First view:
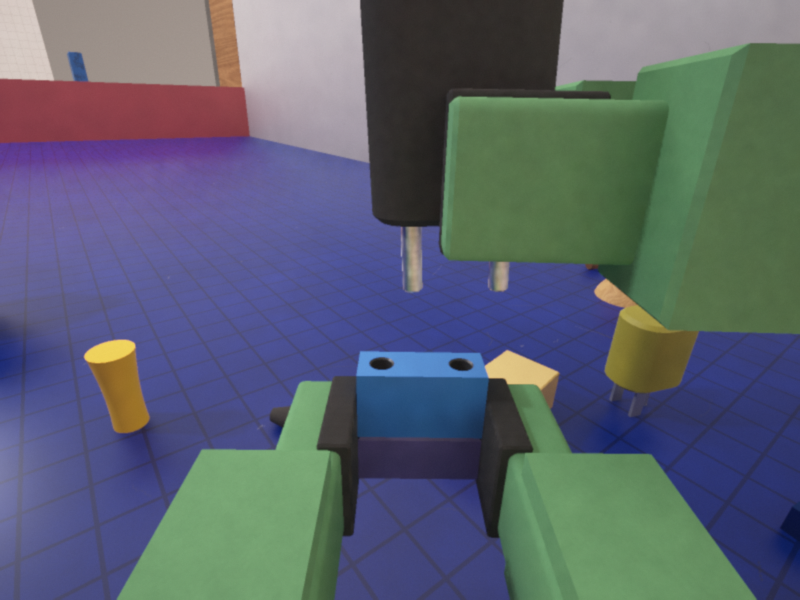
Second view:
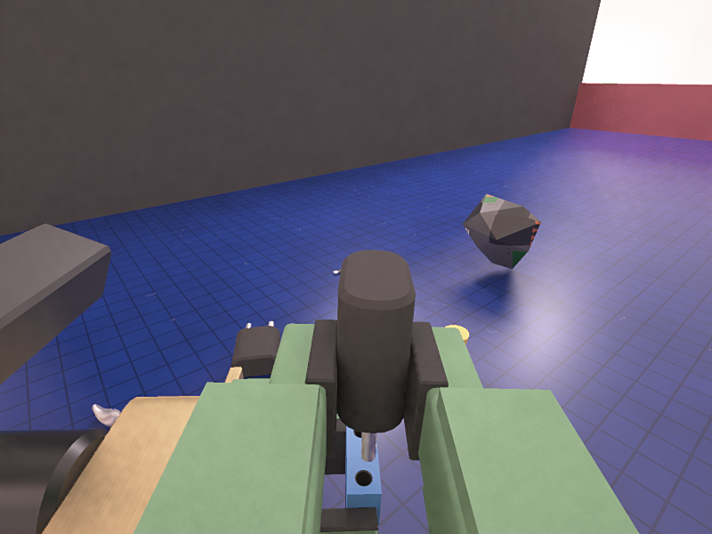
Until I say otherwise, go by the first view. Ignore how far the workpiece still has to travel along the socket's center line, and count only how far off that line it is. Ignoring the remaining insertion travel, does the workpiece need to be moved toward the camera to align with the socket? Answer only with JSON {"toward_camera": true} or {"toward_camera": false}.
{"toward_camera": true}

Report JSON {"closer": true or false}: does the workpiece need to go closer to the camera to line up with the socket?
{"closer": true}

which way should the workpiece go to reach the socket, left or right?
left

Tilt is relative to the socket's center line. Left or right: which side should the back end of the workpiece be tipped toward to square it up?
Right

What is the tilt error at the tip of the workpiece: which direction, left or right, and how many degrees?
Right, 3°

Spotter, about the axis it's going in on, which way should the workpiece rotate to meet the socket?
Counterclockwise

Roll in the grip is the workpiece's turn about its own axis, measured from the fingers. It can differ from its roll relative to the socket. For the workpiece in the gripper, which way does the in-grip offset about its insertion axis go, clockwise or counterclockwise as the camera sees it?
clockwise
